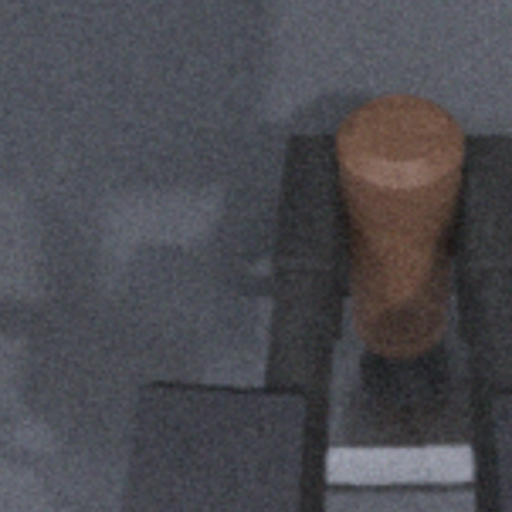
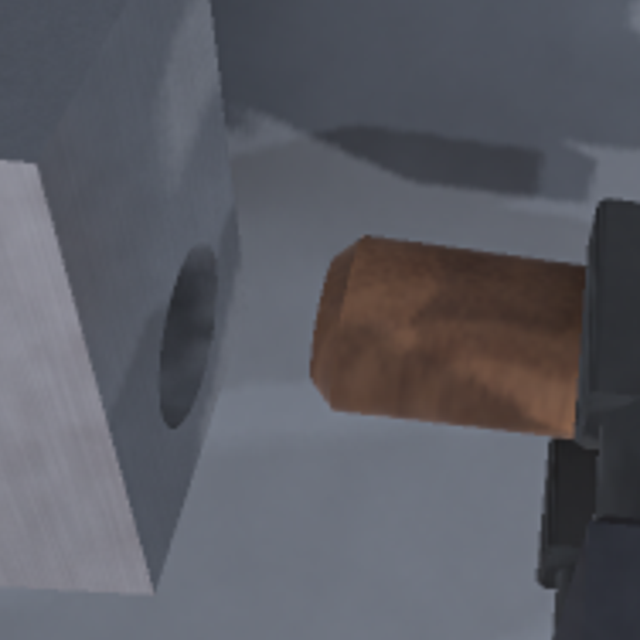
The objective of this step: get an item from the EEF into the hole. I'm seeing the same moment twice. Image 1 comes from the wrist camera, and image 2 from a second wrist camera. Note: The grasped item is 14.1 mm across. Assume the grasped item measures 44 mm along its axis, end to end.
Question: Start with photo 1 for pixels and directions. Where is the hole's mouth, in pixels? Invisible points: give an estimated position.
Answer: (405, 364)
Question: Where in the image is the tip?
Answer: (400, 323)
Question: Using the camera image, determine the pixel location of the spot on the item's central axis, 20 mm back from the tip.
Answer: (400, 251)
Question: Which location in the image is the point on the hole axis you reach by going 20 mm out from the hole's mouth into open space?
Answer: (400, 301)
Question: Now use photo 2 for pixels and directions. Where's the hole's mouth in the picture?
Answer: (190, 332)
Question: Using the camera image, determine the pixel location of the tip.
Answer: (324, 318)
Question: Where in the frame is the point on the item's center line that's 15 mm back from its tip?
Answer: (511, 342)
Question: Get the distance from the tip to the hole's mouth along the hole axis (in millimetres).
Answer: 9.9
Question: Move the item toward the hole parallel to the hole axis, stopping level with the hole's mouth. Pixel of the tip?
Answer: (197, 307)
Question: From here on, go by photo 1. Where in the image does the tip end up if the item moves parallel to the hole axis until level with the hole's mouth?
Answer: (402, 353)
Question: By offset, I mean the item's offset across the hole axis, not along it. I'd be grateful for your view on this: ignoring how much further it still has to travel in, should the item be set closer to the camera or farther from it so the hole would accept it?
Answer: closer
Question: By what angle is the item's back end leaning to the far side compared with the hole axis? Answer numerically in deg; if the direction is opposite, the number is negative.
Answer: -1
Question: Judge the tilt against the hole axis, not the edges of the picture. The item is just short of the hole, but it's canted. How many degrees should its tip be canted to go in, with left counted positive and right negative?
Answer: -2°
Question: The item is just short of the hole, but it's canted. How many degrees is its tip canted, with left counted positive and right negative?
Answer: +2°
